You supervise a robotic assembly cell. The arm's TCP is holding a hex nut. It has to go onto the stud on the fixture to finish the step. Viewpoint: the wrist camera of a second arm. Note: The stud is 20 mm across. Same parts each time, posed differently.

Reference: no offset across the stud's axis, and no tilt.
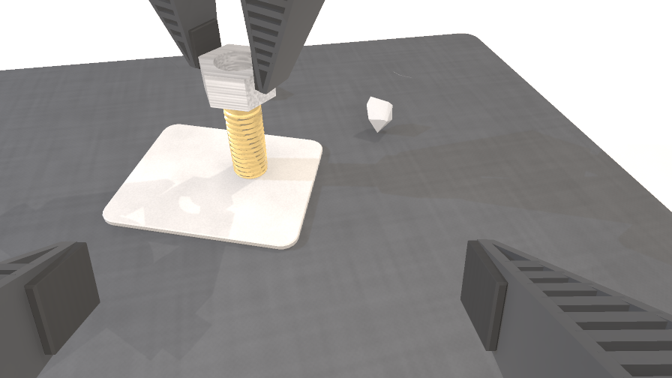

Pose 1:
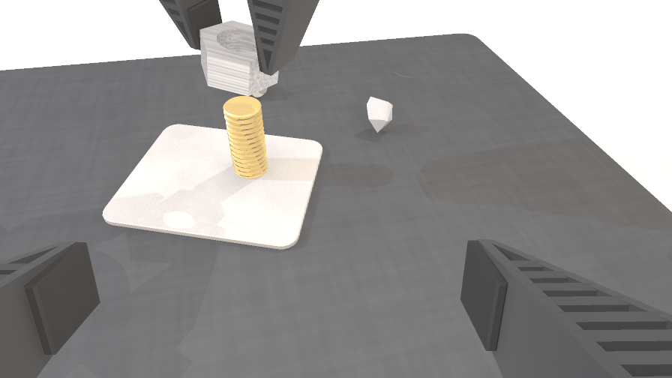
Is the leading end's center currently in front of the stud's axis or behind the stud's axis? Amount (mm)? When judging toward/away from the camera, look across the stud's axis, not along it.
In front, 3.9 mm

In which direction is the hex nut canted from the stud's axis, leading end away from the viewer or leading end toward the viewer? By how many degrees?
Away, 4°

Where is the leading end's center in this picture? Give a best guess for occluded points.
[239, 73]

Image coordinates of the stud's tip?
[242, 105]

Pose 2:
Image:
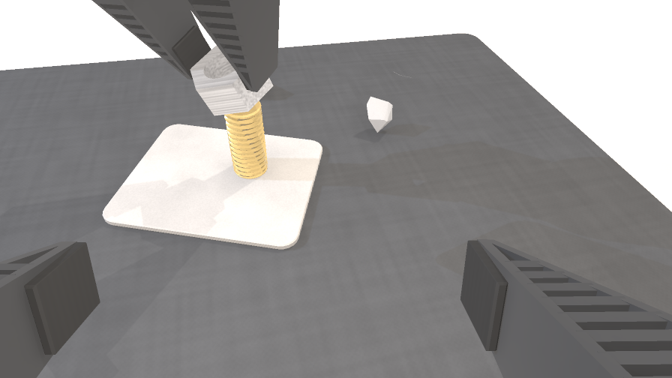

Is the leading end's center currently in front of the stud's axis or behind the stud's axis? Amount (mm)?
0.0 mm

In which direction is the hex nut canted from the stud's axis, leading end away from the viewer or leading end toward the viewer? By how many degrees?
Away, 5°

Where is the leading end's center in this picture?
[239, 91]

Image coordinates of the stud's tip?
[242, 105]
